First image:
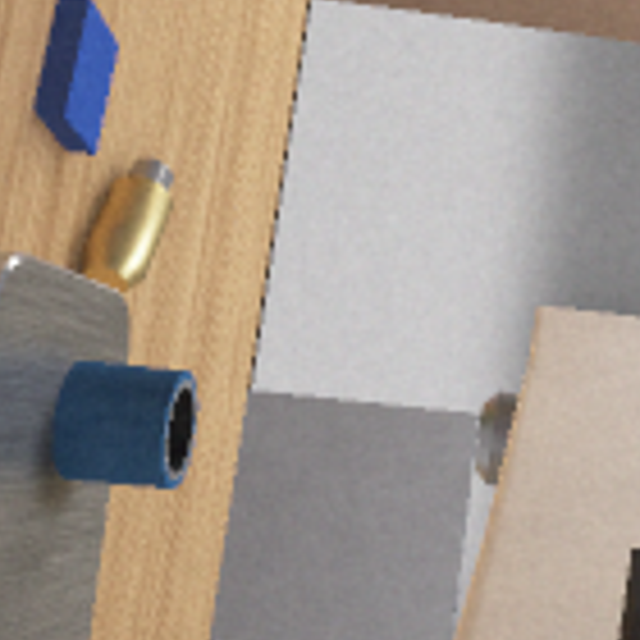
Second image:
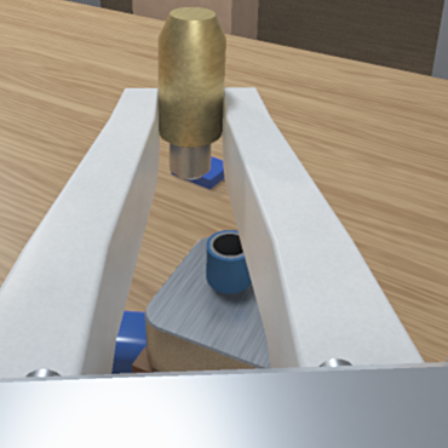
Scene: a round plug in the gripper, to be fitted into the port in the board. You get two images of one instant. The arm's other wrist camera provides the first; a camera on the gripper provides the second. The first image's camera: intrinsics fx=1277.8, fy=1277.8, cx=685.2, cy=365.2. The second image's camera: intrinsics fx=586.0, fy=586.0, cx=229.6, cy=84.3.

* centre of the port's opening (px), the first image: [180, 430]
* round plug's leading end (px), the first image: [479, 436]
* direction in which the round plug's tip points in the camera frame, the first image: [-0.98, -0.13, -0.11]
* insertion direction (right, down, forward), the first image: [-0.99, -0.11, -0.11]
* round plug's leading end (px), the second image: [189, 171]
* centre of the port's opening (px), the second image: [230, 244]
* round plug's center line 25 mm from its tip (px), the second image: [191, 97]
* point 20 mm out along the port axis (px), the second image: [231, 199]
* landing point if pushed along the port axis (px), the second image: [190, 286]
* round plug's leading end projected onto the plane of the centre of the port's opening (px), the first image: [131, 400]
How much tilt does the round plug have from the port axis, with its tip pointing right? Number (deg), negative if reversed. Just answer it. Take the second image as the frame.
-1
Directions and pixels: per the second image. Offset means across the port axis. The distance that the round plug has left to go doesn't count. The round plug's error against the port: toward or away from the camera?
Toward
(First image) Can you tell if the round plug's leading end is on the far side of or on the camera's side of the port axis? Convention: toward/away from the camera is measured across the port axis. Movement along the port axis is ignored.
camera's side
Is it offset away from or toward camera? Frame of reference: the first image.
Toward
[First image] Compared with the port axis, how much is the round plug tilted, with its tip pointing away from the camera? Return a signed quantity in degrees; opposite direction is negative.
0
